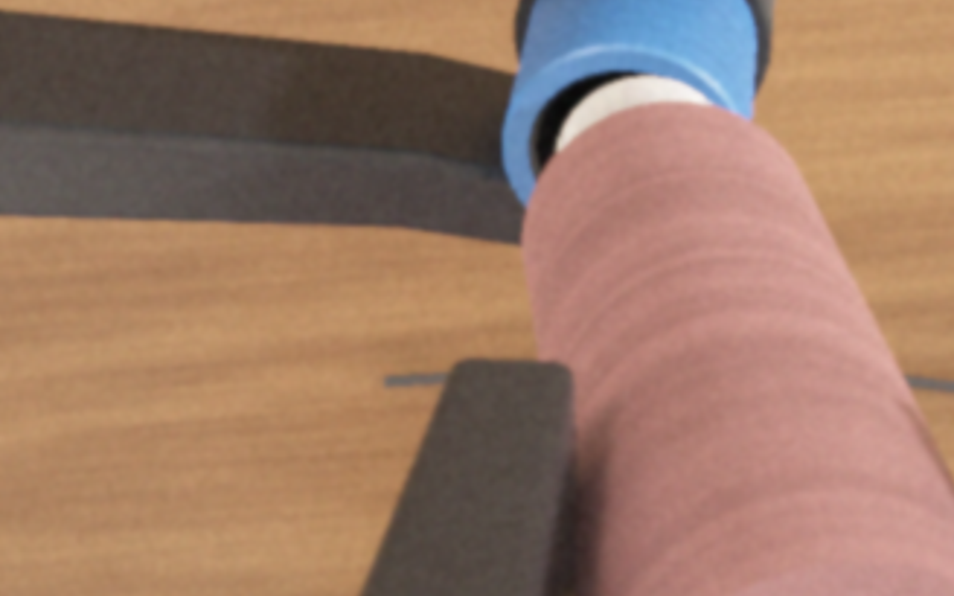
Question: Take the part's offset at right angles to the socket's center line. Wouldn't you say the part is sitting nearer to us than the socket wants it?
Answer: Yes
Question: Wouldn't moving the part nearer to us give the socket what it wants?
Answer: No
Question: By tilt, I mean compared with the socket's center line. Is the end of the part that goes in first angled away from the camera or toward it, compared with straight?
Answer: away
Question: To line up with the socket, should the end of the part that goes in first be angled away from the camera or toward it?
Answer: toward
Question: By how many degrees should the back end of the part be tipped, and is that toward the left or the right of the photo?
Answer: 8°, toward the left.
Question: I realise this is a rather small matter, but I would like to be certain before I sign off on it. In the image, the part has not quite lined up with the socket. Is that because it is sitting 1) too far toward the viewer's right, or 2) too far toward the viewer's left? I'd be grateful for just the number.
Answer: 1
